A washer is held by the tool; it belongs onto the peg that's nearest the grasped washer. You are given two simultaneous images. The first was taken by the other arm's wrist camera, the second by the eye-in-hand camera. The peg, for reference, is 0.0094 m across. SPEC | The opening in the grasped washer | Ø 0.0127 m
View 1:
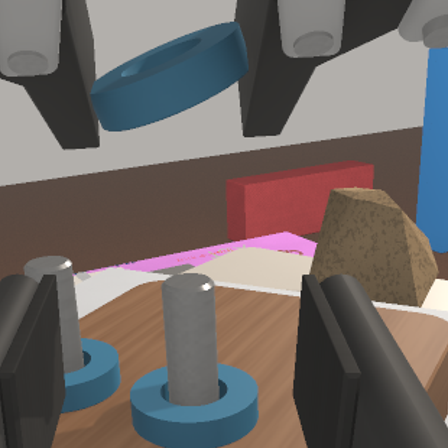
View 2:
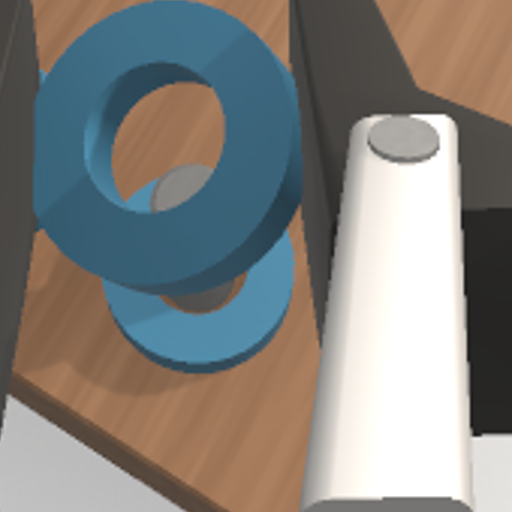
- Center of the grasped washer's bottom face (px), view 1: (176, 95)
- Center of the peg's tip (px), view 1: (187, 280)
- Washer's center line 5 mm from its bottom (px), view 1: (163, 63)
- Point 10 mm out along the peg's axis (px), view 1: (184, 224)
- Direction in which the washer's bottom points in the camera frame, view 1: [0.38, 0.80, 0.47]
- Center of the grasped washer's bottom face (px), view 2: (178, 153)
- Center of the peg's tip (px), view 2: (191, 201)
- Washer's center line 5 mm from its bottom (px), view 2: (156, 138)
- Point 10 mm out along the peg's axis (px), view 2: (188, 168)
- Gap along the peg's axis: 3.16 cm
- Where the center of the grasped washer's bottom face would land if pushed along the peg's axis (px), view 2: (190, 264)
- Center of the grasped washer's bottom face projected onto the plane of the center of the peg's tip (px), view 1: (187, 294)
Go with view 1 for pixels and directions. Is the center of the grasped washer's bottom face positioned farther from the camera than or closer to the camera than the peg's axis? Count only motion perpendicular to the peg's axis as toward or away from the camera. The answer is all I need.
Closer
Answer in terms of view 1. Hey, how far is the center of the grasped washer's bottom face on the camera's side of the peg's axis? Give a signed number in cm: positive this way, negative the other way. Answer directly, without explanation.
+0.70
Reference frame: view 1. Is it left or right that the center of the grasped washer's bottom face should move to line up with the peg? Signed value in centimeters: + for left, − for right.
-0.02
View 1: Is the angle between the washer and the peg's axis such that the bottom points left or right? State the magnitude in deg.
19° right
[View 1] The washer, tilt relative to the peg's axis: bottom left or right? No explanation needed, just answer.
Right
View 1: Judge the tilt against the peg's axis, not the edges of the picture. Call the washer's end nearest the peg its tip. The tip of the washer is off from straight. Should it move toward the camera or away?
toward
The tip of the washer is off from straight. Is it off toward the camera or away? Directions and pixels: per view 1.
away
